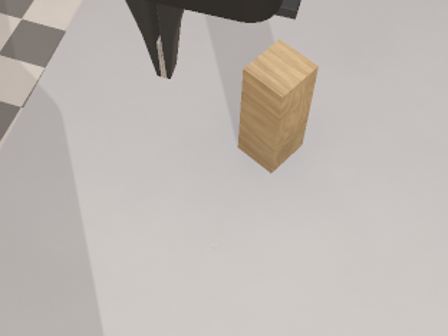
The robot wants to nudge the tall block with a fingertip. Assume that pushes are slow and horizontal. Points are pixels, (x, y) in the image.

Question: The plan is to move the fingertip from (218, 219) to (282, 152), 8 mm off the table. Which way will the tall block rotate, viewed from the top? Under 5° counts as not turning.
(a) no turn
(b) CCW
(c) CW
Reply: b
